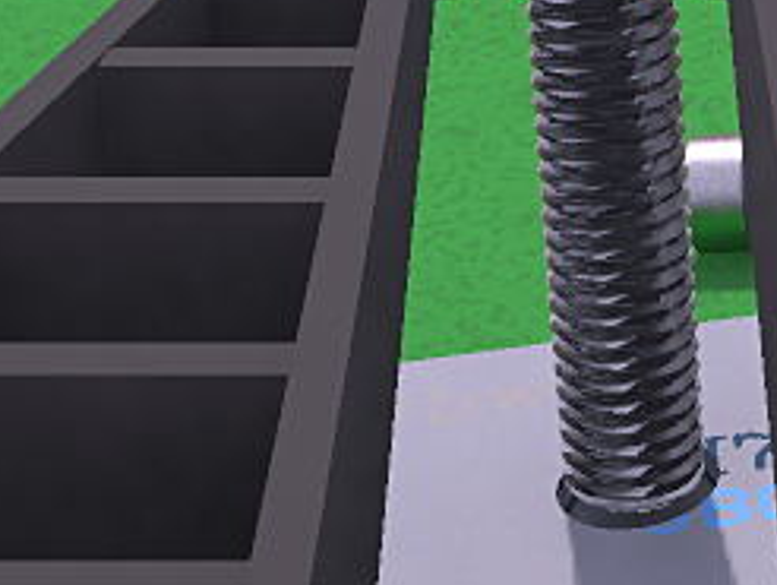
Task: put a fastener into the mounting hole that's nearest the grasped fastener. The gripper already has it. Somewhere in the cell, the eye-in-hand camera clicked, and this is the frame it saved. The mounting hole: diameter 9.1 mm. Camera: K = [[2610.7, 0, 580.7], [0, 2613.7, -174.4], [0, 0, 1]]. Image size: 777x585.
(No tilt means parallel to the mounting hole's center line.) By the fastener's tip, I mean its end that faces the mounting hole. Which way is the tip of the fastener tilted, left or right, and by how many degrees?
Left, 5 degrees
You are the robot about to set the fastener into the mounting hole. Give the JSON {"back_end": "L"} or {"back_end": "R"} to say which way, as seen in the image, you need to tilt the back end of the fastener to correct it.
{"back_end": "L"}
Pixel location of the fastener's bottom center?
(634, 474)
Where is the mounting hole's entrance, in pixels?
(637, 481)
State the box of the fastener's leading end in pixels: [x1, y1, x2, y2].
[565, 437, 704, 513]
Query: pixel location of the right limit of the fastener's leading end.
(704, 467)
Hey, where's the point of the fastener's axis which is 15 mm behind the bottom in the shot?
(617, 226)
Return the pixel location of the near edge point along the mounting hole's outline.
(646, 526)
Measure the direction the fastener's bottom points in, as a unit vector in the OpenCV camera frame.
[0.07, 0.95, 0.30]
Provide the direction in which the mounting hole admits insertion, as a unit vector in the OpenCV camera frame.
[0.16, 0.94, 0.30]
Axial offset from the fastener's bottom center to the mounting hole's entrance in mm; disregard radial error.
0.5 mm
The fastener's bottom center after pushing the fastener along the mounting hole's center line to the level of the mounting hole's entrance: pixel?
(635, 482)
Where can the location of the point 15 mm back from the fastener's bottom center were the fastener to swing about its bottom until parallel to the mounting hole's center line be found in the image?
(590, 229)
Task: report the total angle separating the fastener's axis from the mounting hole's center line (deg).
5°
